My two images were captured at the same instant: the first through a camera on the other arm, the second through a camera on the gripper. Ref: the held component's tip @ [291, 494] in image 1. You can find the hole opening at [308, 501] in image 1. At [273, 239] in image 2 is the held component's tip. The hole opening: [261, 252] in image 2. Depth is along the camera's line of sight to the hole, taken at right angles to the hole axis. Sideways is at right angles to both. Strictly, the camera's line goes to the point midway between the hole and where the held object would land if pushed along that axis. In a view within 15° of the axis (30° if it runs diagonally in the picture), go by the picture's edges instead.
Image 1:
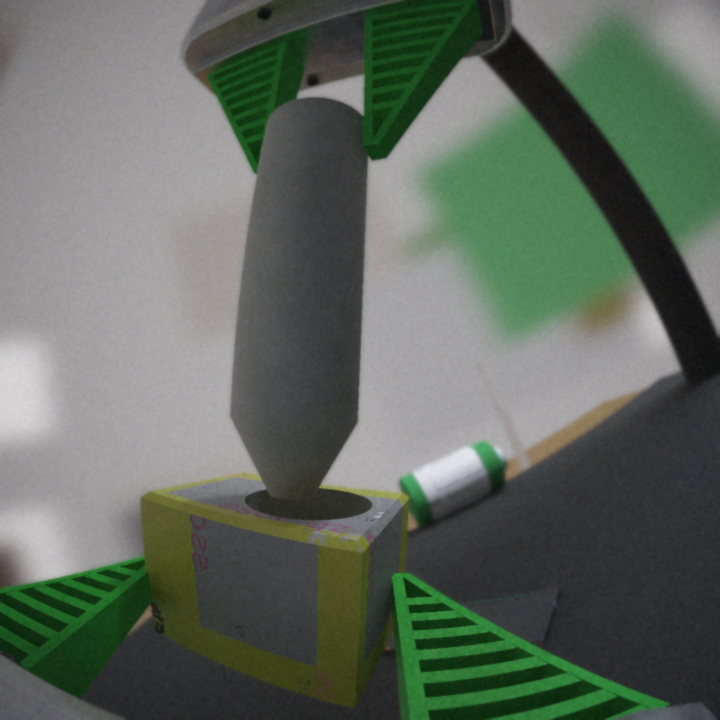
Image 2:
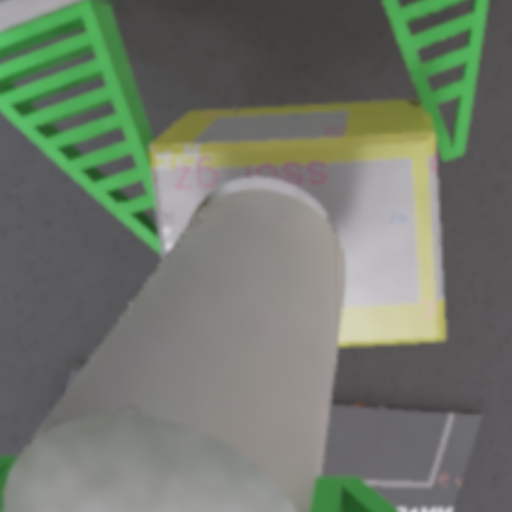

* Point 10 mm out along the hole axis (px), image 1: [309, 458]
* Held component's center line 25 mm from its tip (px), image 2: [253, 288]
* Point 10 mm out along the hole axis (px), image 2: [253, 270]
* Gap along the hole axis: 1.8 mm
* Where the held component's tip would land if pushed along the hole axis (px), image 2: [274, 236]
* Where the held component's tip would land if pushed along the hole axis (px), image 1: [291, 502]

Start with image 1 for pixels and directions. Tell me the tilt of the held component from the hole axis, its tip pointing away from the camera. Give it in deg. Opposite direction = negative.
0

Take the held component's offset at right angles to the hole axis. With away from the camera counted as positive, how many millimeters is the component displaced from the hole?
-1.5 mm

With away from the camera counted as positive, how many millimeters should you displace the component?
1.5 mm
